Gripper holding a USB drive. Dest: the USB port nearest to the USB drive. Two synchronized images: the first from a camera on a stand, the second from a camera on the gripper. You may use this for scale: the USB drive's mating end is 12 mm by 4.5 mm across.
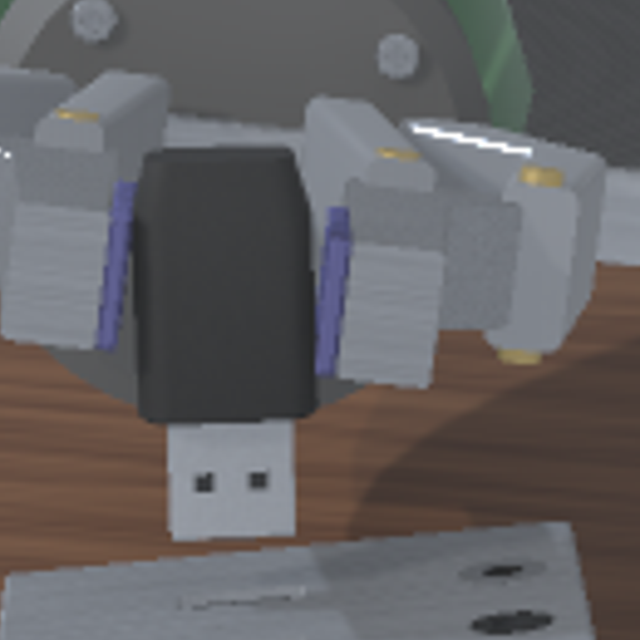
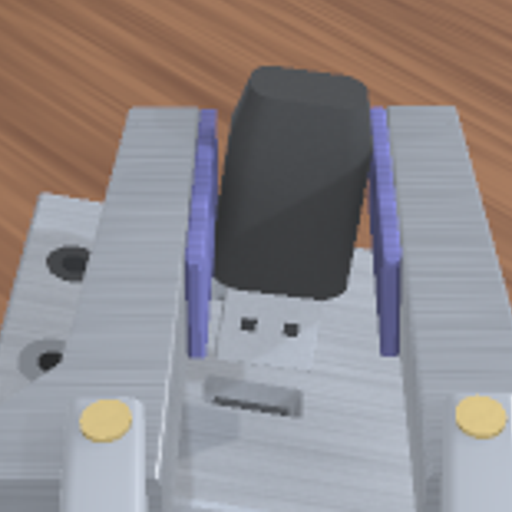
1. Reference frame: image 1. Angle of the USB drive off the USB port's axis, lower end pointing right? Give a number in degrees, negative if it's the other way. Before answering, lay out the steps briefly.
Lower end at (234, 533)
30 mm back along its center line: (221, 230)
If it were straight, that would be at (204, 231)
The difference has a component of 17.3 px right
At about 10.47 px/mm, that's 17.3 / 10.47 = 1.7 mm
Its back end leans asin(1.7 / 30) = 3° that way, so its lower end points left
Answer: -3
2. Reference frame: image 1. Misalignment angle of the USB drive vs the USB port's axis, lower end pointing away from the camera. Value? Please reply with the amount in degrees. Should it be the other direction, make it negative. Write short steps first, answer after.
If it were straight, the USB drive would be seen about 76° from end-on
It's seen about 76° from end-on
Its back end leans 76 - 76 = 0°
Answer: 0
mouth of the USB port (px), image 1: (240, 597)
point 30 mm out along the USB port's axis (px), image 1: (210, 295)
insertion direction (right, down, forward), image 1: [0.07, 0.98, 0.20]
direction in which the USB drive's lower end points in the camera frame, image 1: [0.02, 0.98, 0.20]
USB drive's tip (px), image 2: (263, 354)
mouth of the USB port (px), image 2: (253, 396)
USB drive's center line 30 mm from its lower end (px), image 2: (300, 142)
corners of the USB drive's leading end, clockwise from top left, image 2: (216, 337), (309, 348), (310, 372), (215, 360)
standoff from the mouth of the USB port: 6.3 mm
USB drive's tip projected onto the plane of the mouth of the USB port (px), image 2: (253, 396)
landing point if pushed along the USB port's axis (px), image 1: (240, 596)
